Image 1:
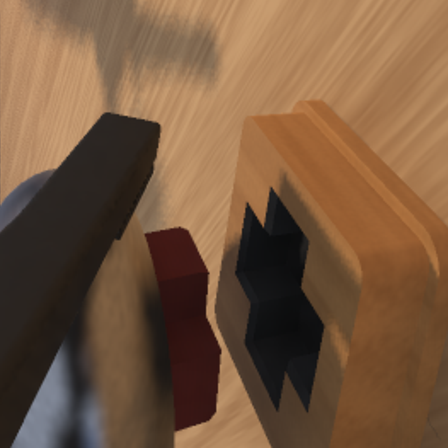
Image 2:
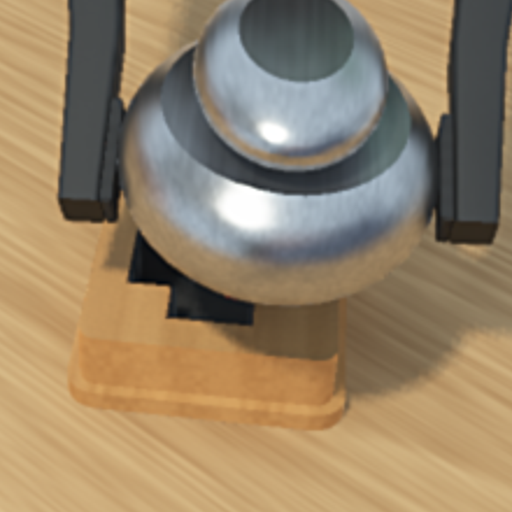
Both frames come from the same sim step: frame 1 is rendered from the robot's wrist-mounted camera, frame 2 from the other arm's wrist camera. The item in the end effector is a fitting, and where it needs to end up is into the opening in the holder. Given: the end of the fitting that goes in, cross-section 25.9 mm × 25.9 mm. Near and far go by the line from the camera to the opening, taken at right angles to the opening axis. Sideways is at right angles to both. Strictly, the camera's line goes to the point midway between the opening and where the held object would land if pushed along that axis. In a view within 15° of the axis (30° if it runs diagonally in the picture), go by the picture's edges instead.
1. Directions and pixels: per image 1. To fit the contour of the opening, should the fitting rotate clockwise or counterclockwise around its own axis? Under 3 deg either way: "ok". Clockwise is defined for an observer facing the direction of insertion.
ok

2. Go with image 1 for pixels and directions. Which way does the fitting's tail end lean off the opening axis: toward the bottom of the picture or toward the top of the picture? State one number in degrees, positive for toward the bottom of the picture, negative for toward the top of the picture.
+2.5

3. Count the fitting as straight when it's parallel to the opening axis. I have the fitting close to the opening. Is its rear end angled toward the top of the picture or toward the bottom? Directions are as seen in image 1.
Bottom

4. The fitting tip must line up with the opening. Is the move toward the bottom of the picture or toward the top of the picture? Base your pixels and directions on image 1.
Up

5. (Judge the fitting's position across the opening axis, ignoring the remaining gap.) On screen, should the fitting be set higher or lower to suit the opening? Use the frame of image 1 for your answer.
higher

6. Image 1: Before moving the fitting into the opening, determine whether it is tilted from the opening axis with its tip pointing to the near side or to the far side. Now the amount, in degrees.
Near side, 2.2 deg

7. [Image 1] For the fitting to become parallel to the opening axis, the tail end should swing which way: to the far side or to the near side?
Near side

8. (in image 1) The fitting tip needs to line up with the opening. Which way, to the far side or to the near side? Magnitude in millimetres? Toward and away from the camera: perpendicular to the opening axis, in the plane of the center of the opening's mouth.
Near side, 10.1 mm

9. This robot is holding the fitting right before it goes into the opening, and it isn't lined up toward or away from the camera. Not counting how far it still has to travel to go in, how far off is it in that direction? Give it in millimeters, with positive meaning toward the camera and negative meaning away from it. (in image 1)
-10.1 mm
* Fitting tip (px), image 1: (192,320)
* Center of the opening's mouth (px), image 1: (274,296)
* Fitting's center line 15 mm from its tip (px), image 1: (93,345)
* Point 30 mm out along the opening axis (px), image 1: (66,336)
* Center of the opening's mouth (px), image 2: (216,263)
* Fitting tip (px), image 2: (263,248)
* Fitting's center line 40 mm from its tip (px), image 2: (295,35)
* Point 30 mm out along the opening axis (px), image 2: (223,116)
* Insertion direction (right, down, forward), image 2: [-0.01, 0.83, 0.56]
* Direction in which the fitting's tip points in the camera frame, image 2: [-0.06, 0.82, 0.56]
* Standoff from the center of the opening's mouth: 9.7 mm
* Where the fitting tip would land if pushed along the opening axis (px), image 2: (259,294)
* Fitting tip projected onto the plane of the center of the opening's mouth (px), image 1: (250,308)

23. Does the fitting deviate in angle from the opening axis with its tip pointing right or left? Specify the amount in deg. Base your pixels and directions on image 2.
Left, 3.3 deg
